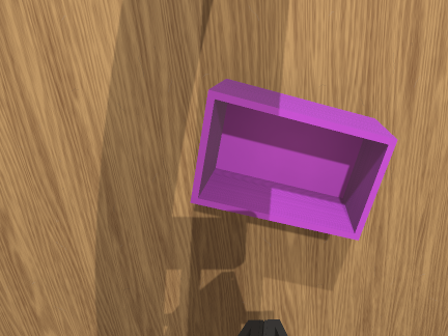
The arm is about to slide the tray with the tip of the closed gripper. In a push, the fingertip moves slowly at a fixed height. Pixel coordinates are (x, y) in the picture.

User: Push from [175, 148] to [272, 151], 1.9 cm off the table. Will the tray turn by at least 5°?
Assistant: No
